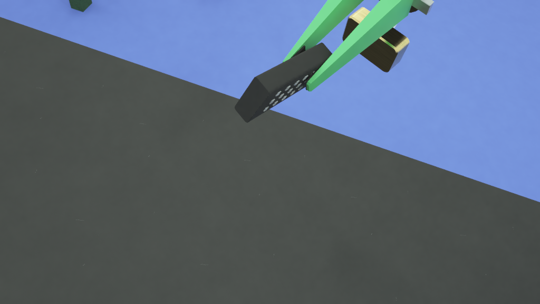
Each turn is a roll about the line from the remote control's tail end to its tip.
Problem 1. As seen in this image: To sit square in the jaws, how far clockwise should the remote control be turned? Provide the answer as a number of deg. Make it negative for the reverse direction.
-14.1
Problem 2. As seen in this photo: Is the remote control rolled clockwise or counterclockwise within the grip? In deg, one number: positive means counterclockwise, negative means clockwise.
-14.1
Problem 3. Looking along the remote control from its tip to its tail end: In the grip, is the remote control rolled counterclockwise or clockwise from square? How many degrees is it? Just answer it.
14.1° clockwise
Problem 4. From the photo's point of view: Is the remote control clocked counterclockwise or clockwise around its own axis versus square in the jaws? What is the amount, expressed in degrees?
14.1° clockwise
